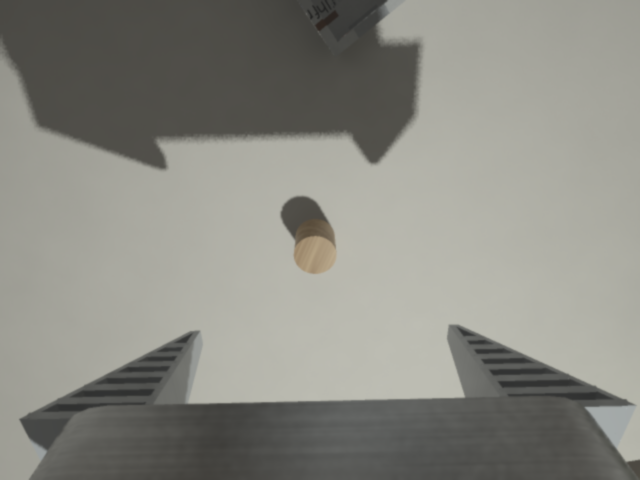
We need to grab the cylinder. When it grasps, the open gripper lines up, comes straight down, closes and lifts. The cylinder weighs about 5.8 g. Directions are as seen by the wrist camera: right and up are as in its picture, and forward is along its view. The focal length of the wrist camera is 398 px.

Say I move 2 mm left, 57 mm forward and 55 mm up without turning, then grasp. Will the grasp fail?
Yes

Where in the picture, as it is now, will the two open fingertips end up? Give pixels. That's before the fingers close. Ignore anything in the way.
(229, 214) and (412, 210)

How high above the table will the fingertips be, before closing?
6 mm
